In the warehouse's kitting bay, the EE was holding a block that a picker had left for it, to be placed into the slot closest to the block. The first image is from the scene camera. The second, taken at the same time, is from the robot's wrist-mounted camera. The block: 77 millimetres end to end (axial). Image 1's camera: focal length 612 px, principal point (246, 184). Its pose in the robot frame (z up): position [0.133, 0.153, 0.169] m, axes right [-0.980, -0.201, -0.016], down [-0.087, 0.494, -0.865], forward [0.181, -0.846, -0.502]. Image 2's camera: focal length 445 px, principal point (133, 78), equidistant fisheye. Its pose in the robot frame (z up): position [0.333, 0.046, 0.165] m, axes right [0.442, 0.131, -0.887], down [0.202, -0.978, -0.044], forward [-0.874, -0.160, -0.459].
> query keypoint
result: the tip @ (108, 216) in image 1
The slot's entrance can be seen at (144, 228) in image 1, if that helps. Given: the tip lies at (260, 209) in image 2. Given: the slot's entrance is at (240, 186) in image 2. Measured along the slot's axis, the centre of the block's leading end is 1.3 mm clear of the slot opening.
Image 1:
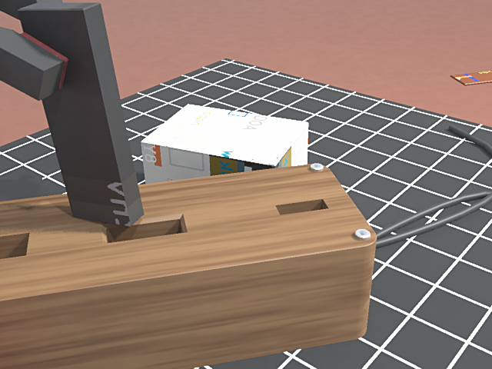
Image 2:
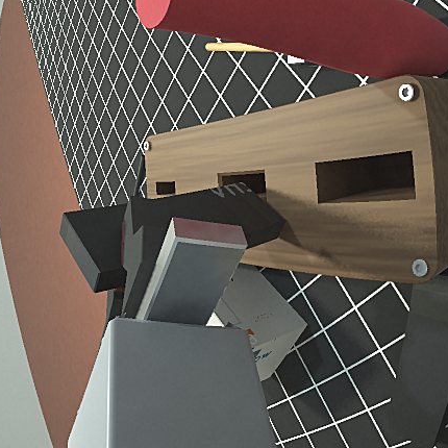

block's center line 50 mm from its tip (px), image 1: (78, 88)
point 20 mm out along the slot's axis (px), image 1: (138, 180)
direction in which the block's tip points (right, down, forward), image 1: [0.10, 0.88, 0.47]
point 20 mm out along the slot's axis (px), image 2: (201, 191)
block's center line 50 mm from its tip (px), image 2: (154, 236)
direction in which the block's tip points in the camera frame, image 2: [0.85, 0.01, 0.53]
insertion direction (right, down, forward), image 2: [0.89, 0.04, 0.46]
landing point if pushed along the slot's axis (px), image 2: (262, 208)
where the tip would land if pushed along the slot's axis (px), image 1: (109, 219)
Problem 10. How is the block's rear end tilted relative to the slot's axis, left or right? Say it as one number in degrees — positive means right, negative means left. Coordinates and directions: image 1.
-4
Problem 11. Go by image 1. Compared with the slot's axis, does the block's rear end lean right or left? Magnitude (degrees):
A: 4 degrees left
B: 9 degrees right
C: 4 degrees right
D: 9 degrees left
A
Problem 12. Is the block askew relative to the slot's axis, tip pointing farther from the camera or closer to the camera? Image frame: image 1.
closer
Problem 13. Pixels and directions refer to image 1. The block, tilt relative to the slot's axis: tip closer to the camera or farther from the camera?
closer
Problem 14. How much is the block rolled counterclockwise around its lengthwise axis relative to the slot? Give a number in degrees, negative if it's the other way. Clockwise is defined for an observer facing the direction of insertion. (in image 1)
-36
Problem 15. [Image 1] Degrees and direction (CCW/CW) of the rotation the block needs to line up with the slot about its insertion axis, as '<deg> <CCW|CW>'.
36 CCW
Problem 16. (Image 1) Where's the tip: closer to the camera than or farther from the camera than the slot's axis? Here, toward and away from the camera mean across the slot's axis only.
farther
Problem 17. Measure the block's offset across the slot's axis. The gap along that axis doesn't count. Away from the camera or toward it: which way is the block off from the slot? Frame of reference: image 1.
away
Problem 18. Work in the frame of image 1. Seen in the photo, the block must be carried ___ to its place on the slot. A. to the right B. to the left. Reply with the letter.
A
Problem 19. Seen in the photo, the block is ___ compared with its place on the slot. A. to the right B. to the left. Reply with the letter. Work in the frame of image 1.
B
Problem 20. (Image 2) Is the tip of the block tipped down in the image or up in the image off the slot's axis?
up
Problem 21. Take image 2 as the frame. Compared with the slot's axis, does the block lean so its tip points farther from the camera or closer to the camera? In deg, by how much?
farther, 4 degrees
